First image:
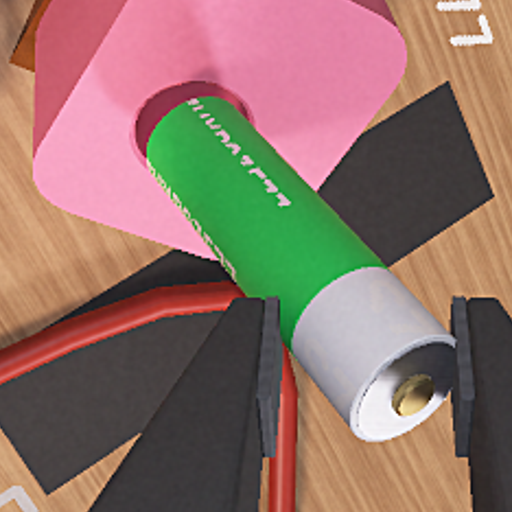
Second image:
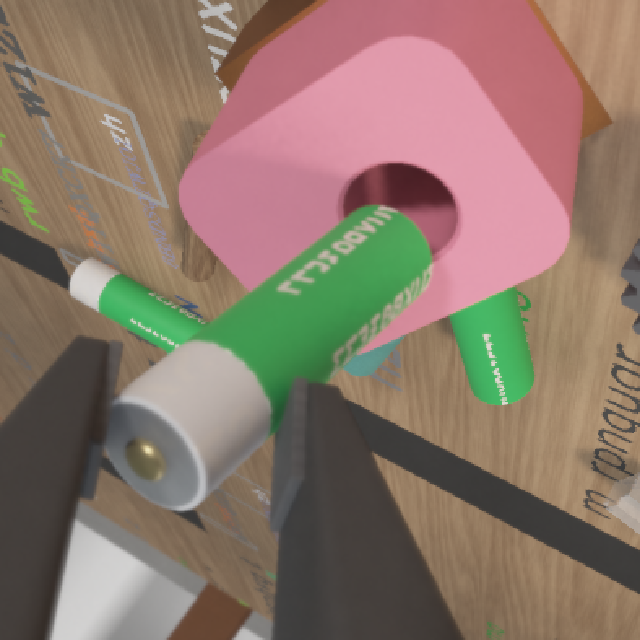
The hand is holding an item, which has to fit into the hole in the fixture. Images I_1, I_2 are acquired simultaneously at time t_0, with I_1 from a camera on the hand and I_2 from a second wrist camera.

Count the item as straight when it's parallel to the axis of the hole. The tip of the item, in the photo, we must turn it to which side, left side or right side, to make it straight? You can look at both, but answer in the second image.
left
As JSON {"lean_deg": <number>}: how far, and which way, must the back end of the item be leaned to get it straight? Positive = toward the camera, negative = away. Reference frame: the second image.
{"lean_deg": -2}
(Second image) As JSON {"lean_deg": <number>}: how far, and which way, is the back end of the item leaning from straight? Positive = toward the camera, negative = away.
{"lean_deg": 2}
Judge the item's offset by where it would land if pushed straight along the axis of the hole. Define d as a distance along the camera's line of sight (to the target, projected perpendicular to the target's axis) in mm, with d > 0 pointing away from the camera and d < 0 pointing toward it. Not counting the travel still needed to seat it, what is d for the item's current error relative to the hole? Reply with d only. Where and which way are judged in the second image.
2.5
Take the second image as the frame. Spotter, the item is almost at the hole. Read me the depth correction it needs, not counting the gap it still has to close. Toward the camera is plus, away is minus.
+2.5 mm
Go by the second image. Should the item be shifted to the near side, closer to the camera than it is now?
Yes
